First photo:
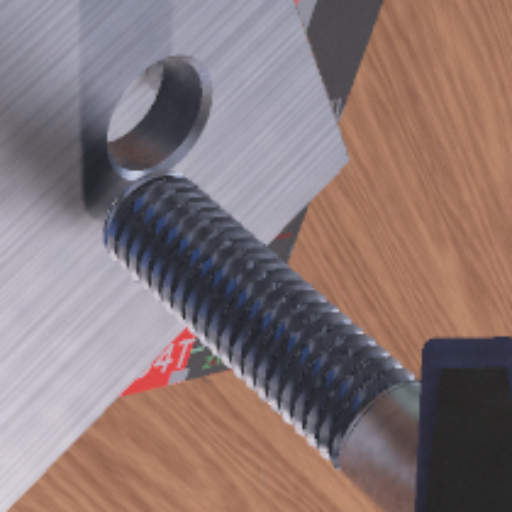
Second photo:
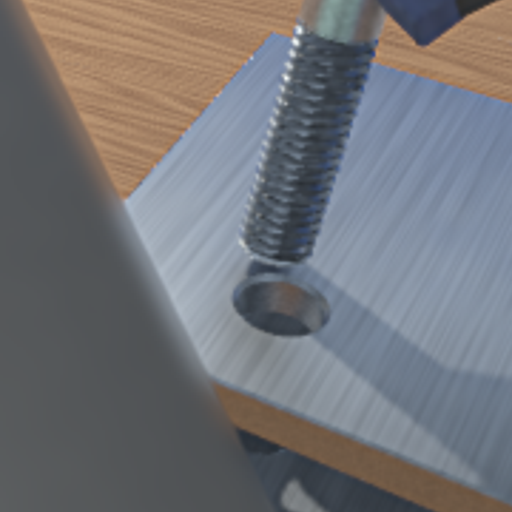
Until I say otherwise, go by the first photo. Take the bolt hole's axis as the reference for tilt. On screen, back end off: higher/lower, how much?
Lower, 5°
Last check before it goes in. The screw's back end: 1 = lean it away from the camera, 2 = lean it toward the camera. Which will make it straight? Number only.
1
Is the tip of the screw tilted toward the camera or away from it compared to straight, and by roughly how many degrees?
Away from the camera, 4°
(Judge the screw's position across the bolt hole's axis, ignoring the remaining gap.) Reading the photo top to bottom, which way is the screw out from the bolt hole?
Toward the bottom
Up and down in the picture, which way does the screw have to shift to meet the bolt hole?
Up
